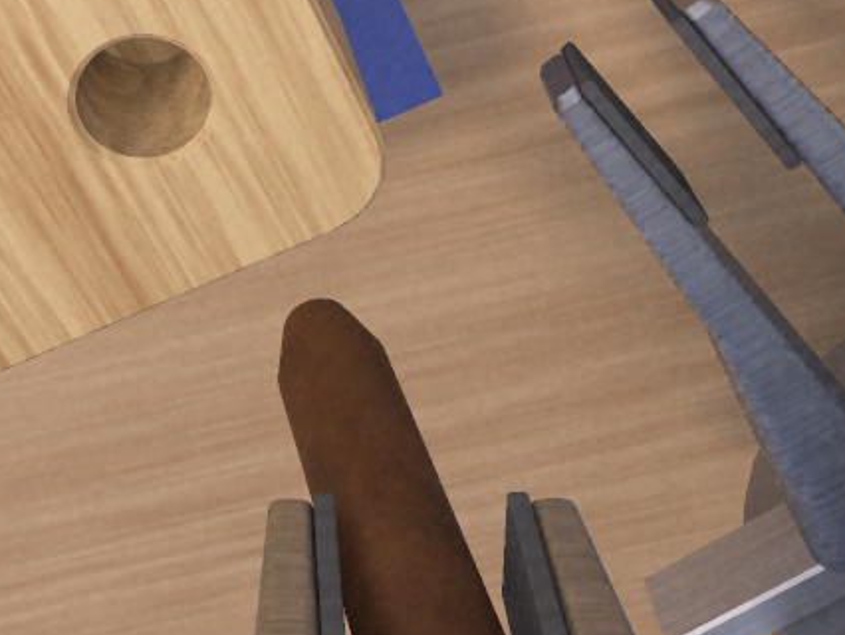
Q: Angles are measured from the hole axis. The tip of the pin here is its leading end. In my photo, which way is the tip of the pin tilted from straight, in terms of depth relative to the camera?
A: Toward the camera

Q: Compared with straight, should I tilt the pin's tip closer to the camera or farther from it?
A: Farther from the camera.

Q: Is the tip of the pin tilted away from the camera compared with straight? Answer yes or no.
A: no

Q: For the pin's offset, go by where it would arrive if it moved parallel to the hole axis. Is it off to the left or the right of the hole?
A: right

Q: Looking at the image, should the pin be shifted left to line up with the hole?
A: Yes

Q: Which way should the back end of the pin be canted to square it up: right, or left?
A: It should be canted left.

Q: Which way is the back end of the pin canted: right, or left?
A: It's canted right.

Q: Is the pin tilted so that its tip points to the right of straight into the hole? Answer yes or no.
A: no

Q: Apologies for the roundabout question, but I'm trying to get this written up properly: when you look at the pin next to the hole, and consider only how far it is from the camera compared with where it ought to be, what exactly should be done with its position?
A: Move it closer to the camera
